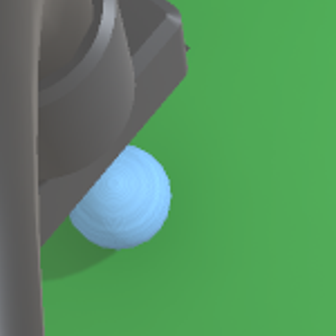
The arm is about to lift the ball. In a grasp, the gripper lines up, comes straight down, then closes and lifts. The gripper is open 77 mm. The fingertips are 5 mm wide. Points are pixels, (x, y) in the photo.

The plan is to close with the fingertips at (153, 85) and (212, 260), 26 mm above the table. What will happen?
The fingers miss it, and close on air.
